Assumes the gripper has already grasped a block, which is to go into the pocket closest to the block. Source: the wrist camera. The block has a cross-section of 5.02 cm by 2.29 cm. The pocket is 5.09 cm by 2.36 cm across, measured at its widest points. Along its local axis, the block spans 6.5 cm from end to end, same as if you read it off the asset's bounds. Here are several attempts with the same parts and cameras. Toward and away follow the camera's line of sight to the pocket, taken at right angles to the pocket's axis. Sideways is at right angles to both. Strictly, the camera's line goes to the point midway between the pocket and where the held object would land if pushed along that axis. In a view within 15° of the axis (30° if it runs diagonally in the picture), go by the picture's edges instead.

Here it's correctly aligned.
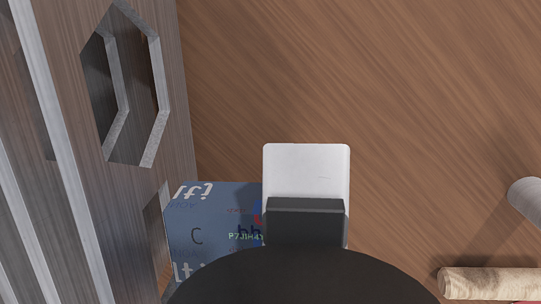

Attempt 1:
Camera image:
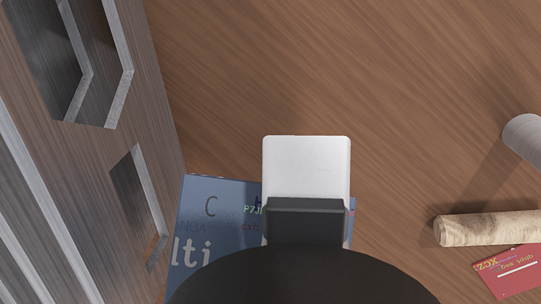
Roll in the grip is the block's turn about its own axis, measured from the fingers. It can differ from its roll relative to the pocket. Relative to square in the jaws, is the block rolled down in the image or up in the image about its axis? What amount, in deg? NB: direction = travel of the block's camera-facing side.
26° up

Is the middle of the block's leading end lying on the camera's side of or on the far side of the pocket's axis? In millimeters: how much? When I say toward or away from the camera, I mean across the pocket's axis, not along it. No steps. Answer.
3.6 mm to the camera's side
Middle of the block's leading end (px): (178, 237)
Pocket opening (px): (143, 209)
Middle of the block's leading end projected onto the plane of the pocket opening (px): (137, 238)

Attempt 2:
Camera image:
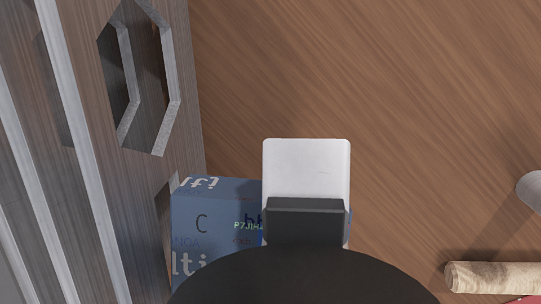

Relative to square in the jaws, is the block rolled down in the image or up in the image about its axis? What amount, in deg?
8° up

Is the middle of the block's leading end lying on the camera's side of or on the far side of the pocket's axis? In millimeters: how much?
4.4 mm to the camera's side
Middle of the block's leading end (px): (179, 241)
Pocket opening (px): (175, 236)
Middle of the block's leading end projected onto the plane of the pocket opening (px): (171, 240)

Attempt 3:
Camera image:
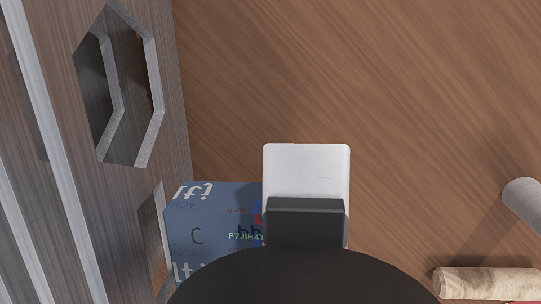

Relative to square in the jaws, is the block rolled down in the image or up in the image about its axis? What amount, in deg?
0°

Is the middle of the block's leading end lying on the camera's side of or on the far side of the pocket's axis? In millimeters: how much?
0.3 mm to the camera's side
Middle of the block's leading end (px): (181, 247)
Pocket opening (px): (160, 247)
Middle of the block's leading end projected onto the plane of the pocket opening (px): (160, 246)

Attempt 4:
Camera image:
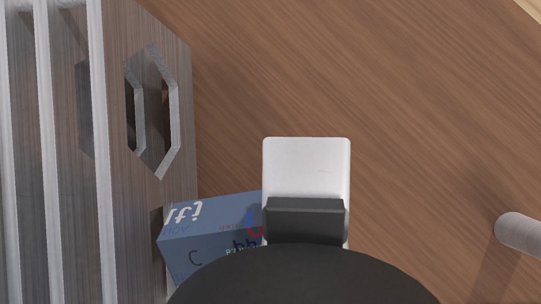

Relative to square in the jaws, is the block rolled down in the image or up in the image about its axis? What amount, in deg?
3° down

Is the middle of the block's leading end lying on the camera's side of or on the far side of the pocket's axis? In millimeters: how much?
3.9 mm to the camera's side
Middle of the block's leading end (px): (184, 269)
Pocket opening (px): (165, 265)
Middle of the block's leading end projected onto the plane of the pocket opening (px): (161, 269)

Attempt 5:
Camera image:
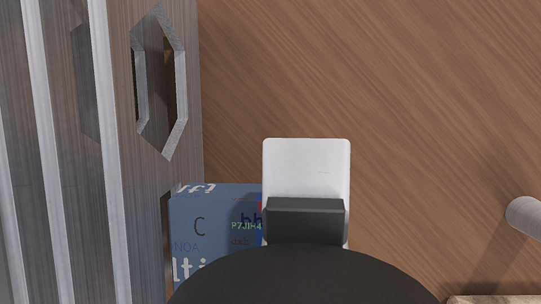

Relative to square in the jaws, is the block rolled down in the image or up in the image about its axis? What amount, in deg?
13° up
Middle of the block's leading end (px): (180, 249)
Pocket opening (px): (174, 248)
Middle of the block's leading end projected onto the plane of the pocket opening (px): (174, 249)

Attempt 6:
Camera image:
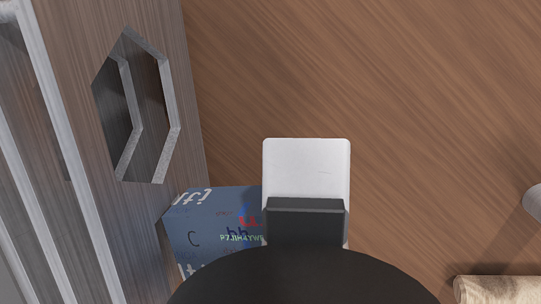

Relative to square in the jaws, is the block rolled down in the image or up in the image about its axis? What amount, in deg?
1° down

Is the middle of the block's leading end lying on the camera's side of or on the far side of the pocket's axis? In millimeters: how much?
2.3 mm to the far side
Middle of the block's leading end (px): (190, 250)
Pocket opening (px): (178, 257)
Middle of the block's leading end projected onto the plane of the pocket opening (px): (182, 250)

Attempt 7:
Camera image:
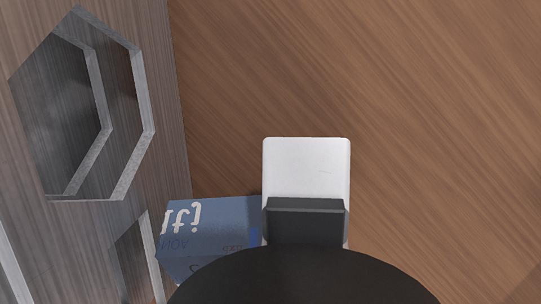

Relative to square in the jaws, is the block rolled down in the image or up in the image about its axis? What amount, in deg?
24° down

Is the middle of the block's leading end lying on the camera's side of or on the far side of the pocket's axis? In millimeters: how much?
11.9 mm to the far side
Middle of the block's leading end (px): (181, 258)
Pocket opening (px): (142, 285)
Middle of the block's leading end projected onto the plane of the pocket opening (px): (164, 256)
